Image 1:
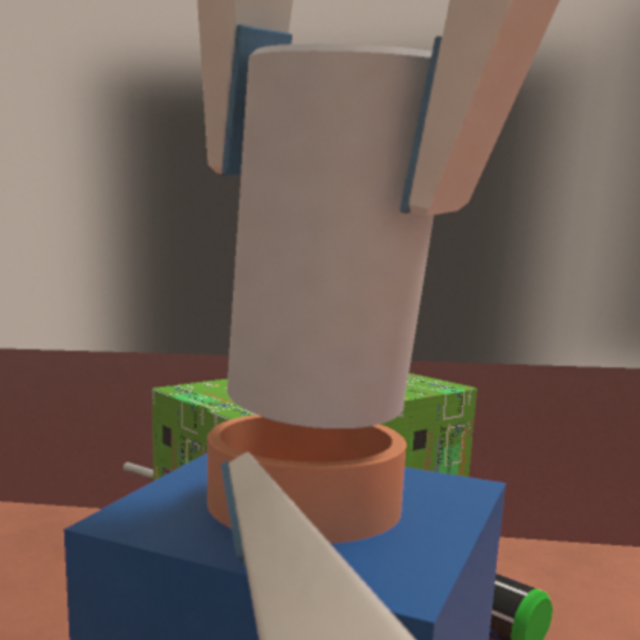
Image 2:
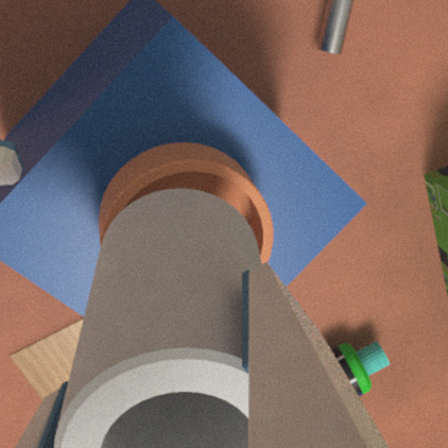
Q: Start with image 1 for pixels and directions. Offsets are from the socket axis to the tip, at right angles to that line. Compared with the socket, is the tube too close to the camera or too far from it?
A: Too close
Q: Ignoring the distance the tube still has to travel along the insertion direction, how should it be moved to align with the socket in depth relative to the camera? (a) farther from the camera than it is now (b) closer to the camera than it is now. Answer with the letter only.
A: a
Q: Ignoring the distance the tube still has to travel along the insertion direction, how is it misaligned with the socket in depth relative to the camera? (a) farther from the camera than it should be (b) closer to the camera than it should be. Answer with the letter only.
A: b
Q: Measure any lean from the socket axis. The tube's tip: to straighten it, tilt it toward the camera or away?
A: Toward, by 6°.
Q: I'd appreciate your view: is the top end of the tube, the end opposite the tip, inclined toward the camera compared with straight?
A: Yes
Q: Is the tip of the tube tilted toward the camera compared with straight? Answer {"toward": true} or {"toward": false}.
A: {"toward": false}
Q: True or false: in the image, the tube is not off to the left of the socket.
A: True
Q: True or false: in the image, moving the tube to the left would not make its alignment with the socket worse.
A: True
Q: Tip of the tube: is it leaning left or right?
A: Left.
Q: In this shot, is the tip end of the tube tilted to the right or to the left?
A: It's tilted to the left.
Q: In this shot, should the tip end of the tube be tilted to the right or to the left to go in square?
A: It should be tilted to the right.
